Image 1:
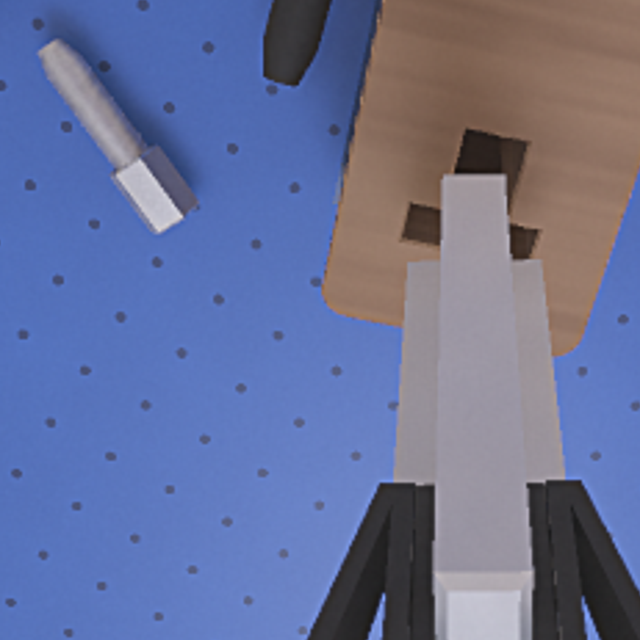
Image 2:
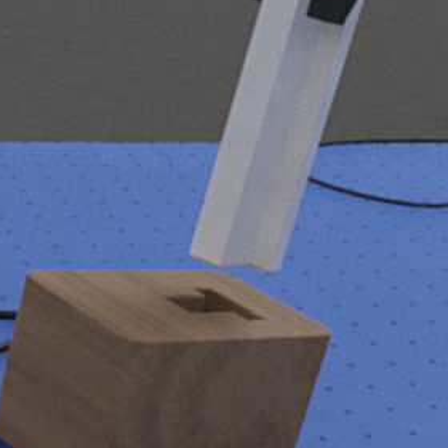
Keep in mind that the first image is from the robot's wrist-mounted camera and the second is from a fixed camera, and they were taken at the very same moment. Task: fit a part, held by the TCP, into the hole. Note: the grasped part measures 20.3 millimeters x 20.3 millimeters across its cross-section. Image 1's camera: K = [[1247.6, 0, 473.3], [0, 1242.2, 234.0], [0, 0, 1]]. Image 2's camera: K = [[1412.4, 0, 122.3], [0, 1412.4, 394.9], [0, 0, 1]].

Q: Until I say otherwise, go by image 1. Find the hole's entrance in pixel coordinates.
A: (480, 196)
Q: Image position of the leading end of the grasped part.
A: (474, 230)
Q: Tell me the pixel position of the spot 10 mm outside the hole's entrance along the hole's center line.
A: (481, 225)
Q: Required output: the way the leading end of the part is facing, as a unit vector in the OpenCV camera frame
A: [-0.01, -0.50, 0.86]
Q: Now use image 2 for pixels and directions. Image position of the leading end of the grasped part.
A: (224, 261)
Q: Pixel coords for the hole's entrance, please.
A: (208, 303)
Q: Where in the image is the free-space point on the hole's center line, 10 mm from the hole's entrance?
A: (218, 266)
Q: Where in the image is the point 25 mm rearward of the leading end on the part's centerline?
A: (253, 165)
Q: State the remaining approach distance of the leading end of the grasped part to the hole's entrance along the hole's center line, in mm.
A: 12 mm
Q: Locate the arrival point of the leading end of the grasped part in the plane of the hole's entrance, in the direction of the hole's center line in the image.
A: (212, 305)
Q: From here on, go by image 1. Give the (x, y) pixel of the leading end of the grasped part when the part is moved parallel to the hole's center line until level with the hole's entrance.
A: (473, 196)
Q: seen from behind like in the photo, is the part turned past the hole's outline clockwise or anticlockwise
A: anticlockwise
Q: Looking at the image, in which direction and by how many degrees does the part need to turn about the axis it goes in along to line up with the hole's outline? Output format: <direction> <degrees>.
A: clockwise 14
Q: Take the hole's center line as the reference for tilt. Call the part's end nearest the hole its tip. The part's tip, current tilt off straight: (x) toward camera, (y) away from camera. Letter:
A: x
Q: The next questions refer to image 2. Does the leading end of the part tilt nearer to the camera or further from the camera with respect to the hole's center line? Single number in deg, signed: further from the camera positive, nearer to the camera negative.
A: -2
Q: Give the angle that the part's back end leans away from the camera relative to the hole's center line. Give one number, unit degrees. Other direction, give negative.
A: +2
